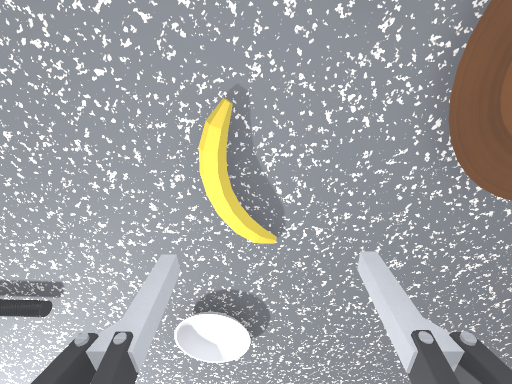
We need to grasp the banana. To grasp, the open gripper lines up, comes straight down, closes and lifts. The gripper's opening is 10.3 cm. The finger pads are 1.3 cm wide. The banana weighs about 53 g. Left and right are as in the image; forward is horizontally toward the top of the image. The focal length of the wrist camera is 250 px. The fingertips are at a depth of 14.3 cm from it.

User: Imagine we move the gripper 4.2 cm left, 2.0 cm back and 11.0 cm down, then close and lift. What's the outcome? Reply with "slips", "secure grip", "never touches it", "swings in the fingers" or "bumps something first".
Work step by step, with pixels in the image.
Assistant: Open fingertips: (172, 202) and (274, 200)
Their height above the table: 0.9 cm
Way in: clear.
The fingers overlap it by 1.4 cm from their tips.
Width at the pads: 3.1 cm
Once gripped, the pads press on it about 5° from head-on.
Weight: about 53 g
Center of mass: (227, 189), 1.6 cm horizontally from the middle of where it's gripped
The pads can hold that.
Answer: secure grip

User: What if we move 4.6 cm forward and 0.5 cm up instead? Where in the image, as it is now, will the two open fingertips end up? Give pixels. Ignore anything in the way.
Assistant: (163, 197) and (379, 191)

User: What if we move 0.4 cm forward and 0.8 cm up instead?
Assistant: (173, 267) and (365, 264)

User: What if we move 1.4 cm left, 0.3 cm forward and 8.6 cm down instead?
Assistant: (191, 193) and (309, 190)

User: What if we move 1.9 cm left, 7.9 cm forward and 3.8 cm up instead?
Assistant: (43, 149) and (385, 138)
